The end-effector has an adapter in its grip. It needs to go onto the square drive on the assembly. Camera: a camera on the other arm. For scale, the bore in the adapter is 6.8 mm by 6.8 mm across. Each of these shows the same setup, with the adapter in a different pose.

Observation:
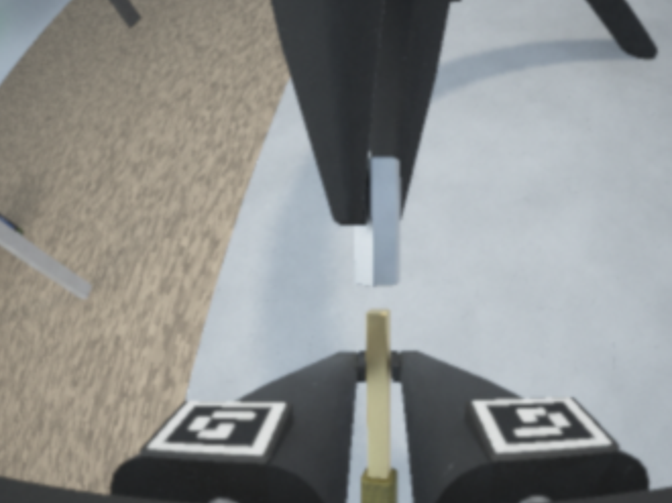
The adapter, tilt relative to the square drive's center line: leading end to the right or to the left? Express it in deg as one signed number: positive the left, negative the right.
0
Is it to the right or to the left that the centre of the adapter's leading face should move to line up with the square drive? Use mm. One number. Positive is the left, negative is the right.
0.1
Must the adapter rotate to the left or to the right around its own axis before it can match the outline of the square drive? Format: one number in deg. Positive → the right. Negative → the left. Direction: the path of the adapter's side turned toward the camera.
0
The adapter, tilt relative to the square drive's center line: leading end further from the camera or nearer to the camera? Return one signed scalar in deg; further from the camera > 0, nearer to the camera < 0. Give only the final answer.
0
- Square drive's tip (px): (378, 310)
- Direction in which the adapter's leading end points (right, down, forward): [0.01, 0.97, 0.24]

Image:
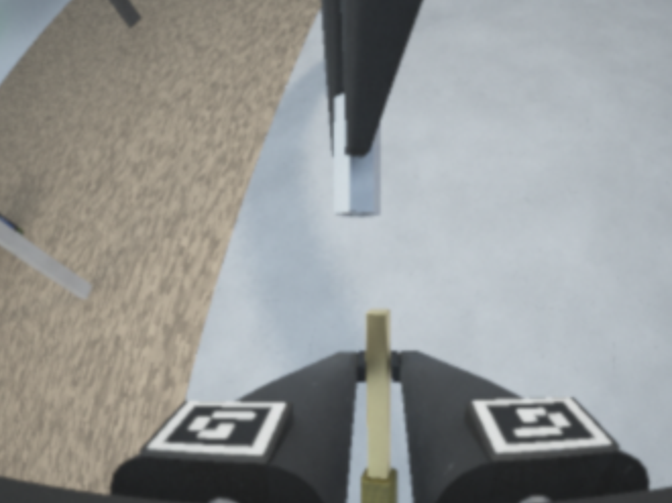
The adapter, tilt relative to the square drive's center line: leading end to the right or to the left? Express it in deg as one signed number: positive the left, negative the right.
1
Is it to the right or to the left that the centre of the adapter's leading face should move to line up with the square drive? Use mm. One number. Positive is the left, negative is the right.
-5.5
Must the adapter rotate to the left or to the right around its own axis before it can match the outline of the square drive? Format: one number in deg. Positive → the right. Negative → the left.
5
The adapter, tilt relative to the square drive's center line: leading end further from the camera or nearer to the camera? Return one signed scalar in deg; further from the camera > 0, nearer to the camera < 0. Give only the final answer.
-7
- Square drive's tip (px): (378, 310)
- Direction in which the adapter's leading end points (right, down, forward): [0.00, 0.99, 0.13]

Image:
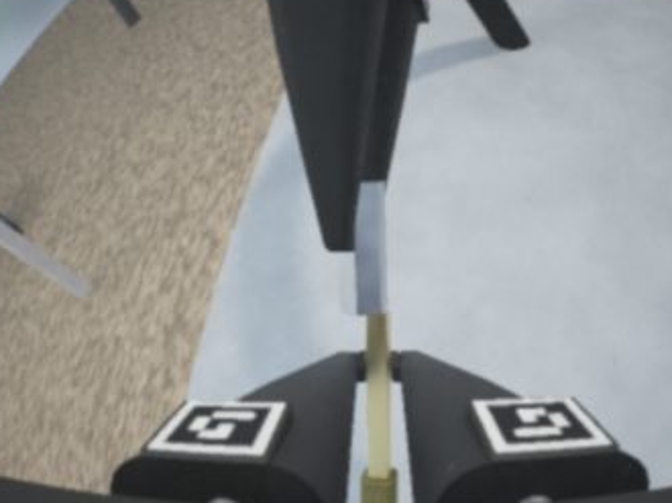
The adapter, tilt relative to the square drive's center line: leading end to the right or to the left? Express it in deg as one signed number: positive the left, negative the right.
-1
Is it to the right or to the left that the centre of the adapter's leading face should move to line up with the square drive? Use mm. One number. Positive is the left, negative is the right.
-3.9
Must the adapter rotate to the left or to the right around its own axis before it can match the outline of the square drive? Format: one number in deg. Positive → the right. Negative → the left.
3
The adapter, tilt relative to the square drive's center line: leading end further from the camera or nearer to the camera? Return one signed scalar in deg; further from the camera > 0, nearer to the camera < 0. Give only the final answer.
7
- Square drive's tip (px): (378, 310)
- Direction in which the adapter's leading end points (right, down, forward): [0.03, 0.94, 0.35]

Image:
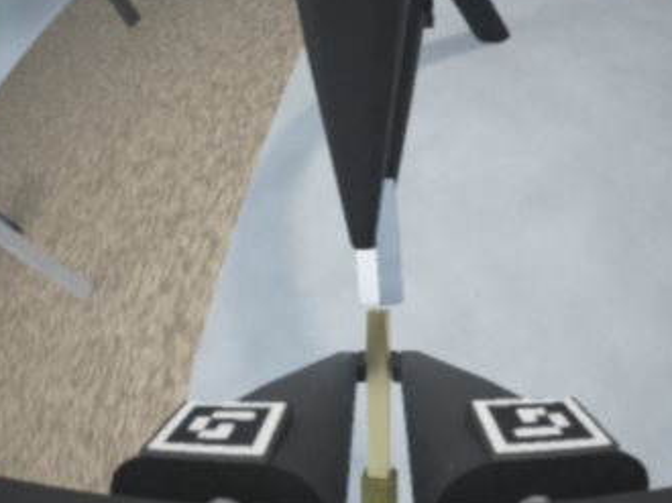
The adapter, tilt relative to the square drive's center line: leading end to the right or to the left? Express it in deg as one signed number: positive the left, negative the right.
-4
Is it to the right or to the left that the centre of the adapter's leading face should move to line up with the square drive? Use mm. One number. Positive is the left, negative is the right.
1.3
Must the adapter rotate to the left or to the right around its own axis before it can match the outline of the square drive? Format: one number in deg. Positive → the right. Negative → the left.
-4
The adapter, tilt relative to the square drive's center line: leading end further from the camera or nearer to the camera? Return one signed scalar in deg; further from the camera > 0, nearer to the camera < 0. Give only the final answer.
-8
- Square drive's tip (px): (378, 310)
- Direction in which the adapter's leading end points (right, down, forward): [0.07, 0.99, 0.11]

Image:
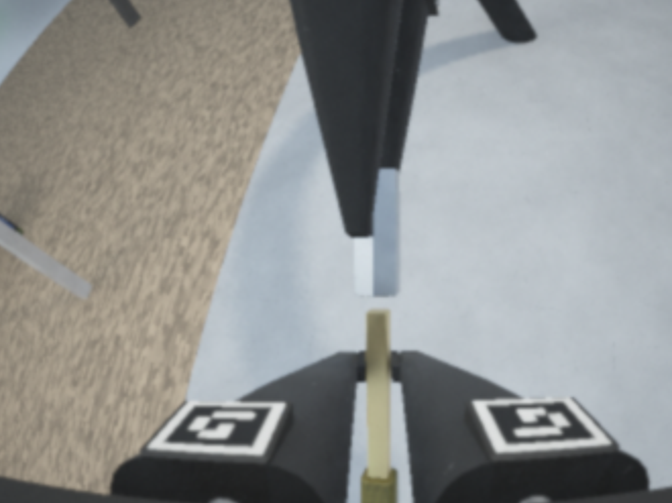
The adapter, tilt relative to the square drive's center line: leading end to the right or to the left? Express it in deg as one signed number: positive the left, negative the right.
0
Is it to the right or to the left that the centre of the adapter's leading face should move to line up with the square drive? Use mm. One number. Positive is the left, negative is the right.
0.0
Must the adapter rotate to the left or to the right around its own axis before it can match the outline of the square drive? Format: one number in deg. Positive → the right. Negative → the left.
0
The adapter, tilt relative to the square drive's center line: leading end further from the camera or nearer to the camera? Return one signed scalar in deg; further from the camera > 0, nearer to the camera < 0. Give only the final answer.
0
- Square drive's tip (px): (378, 310)
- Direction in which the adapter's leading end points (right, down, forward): [0.01, 0.97, 0.24]

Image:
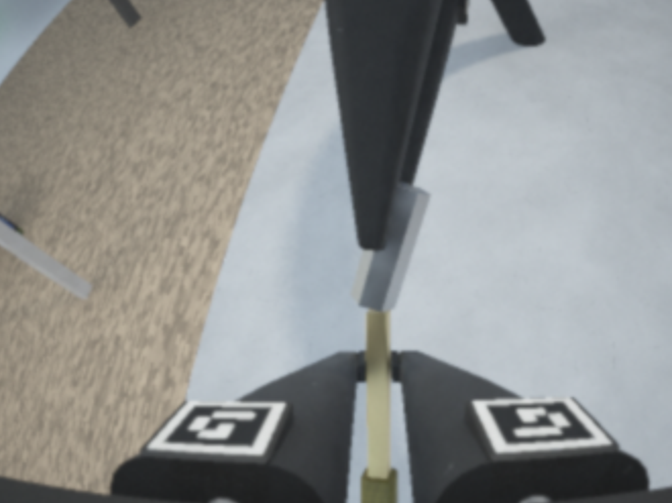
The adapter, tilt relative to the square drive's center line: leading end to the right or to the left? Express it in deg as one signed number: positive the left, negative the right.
16
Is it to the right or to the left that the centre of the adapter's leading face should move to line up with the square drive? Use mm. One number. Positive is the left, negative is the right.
-1.6
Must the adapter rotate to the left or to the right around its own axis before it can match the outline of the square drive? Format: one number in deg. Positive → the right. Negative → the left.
24
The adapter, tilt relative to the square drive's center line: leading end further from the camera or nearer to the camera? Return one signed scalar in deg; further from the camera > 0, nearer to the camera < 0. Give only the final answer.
13
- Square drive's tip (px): (378, 310)
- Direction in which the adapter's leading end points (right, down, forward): [-0.26, 0.86, 0.44]

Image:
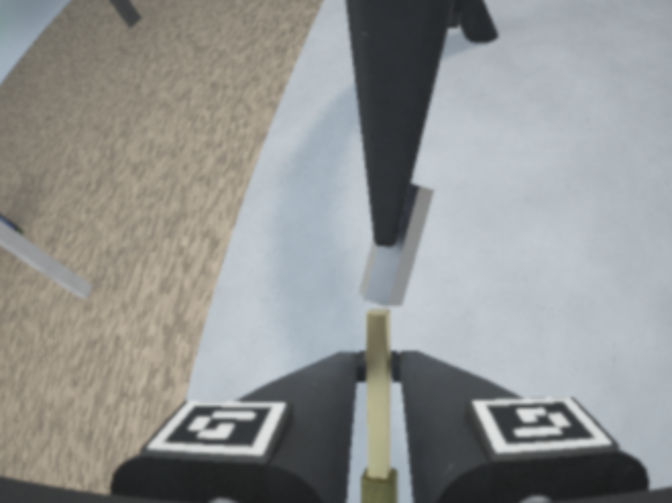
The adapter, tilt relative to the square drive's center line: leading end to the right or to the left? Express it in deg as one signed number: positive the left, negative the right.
15
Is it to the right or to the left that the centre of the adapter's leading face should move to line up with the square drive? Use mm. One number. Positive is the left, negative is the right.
0.5
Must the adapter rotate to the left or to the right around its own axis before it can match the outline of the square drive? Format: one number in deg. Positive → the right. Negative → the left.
-29
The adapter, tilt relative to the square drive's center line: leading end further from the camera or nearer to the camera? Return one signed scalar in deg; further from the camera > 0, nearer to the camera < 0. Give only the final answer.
3
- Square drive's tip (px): (378, 310)
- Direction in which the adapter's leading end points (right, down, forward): [-0.25, 0.92, 0.29]
